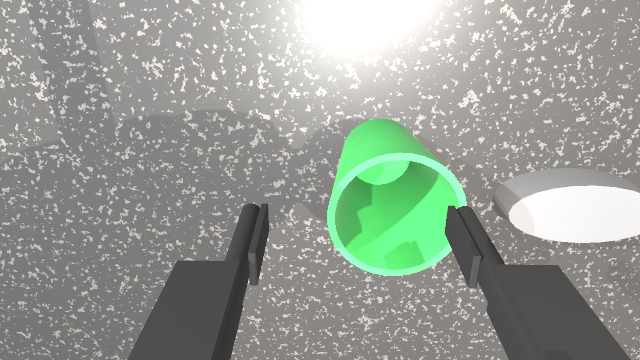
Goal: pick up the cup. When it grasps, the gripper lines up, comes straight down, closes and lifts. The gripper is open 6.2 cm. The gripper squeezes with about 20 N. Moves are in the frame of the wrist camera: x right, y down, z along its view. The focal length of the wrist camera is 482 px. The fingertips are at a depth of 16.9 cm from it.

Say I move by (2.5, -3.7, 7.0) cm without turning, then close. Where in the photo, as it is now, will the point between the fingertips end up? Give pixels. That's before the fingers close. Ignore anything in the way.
(396, 132)

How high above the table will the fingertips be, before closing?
5.2 cm

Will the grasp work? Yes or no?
No

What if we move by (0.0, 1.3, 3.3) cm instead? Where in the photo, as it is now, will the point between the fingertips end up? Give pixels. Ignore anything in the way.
(351, 242)

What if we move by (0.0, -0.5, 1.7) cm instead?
(353, 201)
